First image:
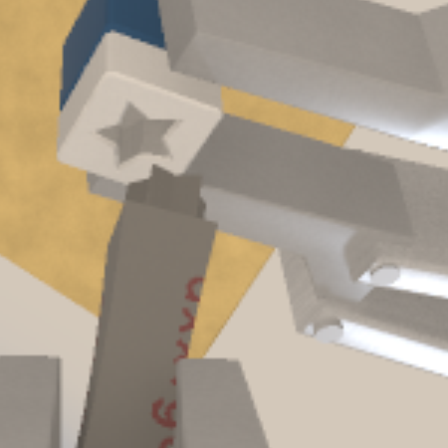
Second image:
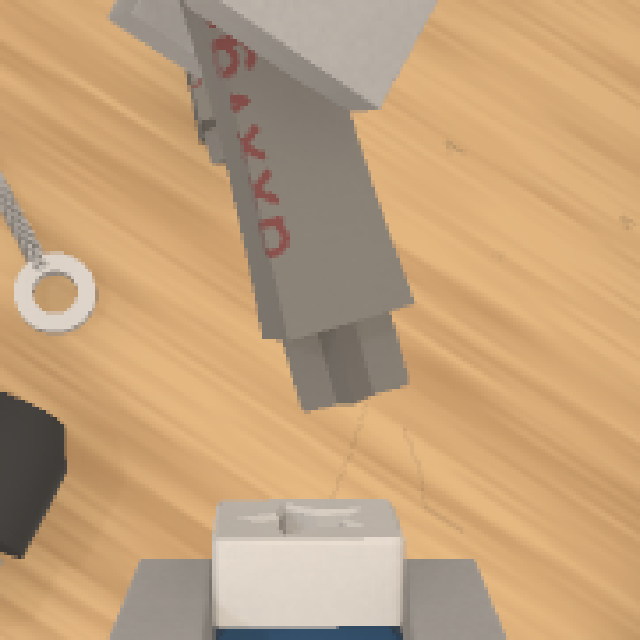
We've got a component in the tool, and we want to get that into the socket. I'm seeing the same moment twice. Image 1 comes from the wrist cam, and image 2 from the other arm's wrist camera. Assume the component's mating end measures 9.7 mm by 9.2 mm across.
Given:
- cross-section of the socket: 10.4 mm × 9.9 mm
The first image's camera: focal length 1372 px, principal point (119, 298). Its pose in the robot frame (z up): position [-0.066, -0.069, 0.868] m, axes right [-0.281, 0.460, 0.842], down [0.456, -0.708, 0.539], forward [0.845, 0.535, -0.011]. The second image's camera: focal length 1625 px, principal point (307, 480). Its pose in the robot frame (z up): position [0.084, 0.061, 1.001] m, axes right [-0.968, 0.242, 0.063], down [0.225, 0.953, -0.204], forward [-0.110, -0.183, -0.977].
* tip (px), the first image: (170, 186)
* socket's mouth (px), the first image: (138, 138)
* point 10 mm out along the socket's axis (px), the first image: (137, 195)
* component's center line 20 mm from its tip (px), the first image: (142, 337)
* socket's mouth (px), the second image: (306, 517)
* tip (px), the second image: (356, 396)
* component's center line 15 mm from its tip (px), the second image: (311, 229)
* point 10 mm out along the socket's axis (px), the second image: (306, 408)
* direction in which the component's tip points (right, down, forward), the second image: [0.27, 0.95, 0.16]
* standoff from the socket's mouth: 0.0114 m
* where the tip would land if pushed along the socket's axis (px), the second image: (356, 523)
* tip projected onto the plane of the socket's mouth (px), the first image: (169, 120)

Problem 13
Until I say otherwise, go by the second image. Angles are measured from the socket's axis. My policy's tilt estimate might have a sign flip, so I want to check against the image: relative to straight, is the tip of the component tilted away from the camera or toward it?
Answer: The tip is tilted toward the camera.

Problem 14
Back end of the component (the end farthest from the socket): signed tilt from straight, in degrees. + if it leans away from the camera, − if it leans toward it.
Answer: 2°

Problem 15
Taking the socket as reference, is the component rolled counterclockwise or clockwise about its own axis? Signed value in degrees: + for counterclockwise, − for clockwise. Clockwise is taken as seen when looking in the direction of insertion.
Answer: 13

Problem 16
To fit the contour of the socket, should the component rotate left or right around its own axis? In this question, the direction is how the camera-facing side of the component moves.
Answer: left

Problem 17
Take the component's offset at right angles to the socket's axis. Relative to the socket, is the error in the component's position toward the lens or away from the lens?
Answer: Toward the lens

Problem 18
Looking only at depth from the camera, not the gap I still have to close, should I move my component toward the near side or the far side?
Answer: Toward the far side.

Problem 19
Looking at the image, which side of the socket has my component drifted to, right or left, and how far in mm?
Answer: Right, 4.5 mm

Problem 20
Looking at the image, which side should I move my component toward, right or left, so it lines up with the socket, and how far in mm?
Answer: Left, 4.5 mm

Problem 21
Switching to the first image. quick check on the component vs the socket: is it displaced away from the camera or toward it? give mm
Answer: toward the camera, 3.0 mm
